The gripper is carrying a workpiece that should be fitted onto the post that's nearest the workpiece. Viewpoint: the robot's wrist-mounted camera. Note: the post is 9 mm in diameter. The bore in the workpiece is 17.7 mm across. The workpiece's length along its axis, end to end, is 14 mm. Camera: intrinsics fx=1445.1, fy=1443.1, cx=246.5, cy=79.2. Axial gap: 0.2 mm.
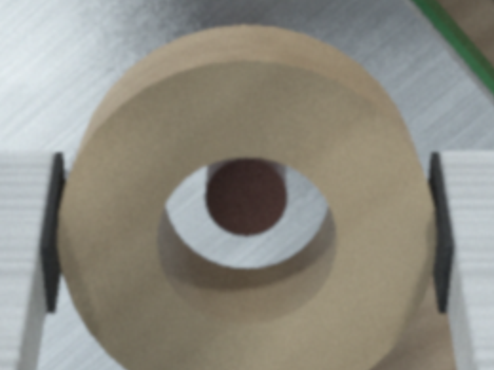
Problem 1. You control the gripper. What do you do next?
It's lined up and straight, so guide it straight on.

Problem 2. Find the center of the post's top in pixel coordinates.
(246, 198)

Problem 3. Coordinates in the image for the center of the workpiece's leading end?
(246, 191)

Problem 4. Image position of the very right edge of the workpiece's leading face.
(419, 192)

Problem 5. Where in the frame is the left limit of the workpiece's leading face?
(74, 191)

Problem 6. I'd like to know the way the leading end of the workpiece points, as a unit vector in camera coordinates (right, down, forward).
[0.00, -0.28, 0.96]

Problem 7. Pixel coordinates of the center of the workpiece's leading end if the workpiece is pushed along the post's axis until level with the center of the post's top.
(246, 191)

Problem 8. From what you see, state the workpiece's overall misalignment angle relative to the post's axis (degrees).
0.0
